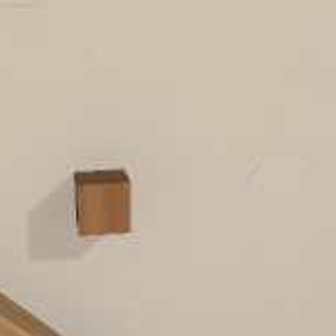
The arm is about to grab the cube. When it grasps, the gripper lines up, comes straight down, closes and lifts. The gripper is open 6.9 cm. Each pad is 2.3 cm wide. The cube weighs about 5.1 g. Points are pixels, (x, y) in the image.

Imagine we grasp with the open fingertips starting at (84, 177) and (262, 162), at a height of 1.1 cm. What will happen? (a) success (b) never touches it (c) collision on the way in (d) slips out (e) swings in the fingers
c
